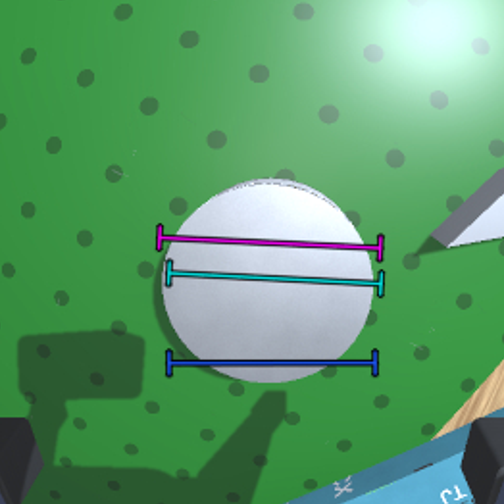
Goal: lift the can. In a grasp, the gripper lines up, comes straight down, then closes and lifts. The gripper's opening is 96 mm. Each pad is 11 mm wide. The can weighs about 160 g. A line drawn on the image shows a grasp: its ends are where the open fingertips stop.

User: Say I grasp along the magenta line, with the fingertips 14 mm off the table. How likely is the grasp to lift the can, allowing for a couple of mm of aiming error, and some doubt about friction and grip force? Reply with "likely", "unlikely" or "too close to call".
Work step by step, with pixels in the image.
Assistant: Open fingertips: (159, 237) and (380, 248)
Way in: clear.
The fingers overlap it by 21 mm from their tips.
Width at the pads: 81 mm
Once gripped, the pads press on it about 15° from head-on.
Weight: about 160 g
Center of mass: (268, 278), 17 mm horizontally from the middle of where it's gripped
The pads can hold that.
Answer: likely
